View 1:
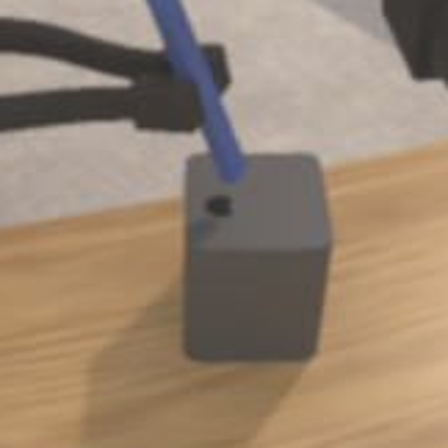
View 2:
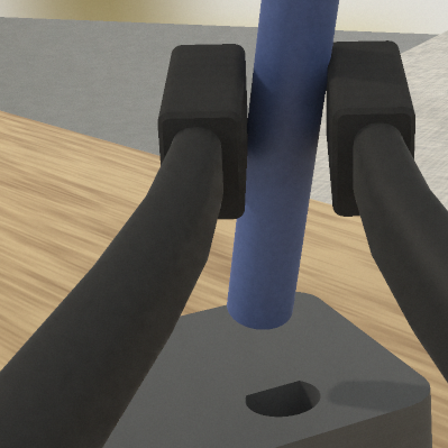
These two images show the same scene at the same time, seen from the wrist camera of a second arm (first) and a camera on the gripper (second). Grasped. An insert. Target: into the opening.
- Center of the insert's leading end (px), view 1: [235, 173]
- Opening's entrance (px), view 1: [220, 206]
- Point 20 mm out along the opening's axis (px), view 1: [223, 149]
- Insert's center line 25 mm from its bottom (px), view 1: [206, 104]
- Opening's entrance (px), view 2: [282, 397]
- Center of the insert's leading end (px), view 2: [260, 306]
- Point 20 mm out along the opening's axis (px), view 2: [274, 248]
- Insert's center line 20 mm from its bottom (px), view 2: [276, 177]
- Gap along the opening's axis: 11.2 mm
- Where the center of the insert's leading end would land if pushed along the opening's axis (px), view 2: [264, 387]
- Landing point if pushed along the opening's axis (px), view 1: [233, 204]

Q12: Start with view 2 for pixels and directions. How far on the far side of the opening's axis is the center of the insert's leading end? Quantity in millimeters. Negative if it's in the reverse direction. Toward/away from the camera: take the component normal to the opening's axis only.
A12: 3.0

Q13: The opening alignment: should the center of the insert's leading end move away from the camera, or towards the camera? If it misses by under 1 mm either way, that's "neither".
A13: Towards

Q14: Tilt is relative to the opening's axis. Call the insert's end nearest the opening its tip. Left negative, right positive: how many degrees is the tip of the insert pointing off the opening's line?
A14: -9°

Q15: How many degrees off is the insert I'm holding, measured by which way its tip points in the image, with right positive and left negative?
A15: -9°

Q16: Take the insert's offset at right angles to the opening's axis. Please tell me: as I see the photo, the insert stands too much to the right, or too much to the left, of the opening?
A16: Too much to the left

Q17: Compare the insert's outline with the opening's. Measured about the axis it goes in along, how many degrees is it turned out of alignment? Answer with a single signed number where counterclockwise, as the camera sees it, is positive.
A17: -33 degrees

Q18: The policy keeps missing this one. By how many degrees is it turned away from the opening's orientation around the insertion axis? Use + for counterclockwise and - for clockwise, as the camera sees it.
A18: -33°

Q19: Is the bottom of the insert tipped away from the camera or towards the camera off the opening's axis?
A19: Away

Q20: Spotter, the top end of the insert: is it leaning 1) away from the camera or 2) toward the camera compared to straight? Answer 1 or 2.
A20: 2

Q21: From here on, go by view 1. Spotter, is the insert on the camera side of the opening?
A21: No

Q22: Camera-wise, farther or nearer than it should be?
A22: Farther
